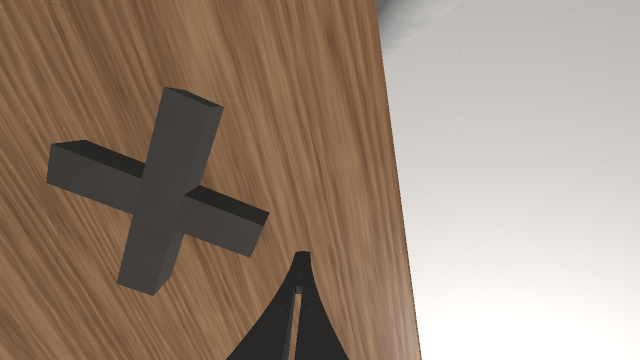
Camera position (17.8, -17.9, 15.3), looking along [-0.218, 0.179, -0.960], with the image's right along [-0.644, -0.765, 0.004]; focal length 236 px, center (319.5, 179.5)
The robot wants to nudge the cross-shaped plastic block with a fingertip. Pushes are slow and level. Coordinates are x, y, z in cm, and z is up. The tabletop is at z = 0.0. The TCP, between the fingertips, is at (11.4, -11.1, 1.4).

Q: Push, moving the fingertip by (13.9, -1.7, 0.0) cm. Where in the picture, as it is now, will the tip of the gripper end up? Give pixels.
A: (153, 63)

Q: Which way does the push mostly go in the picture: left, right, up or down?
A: up

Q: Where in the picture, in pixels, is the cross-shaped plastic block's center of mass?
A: (168, 199)

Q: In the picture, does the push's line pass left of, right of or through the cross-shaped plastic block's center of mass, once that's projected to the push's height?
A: Right of it

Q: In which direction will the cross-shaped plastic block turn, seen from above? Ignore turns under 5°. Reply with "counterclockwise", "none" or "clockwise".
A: counterclockwise
